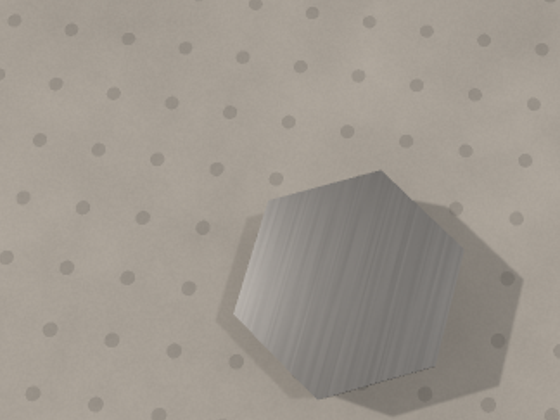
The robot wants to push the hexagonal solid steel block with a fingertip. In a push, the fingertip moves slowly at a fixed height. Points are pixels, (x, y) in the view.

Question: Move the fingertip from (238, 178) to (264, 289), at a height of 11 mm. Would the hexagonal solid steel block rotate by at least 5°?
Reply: Yes
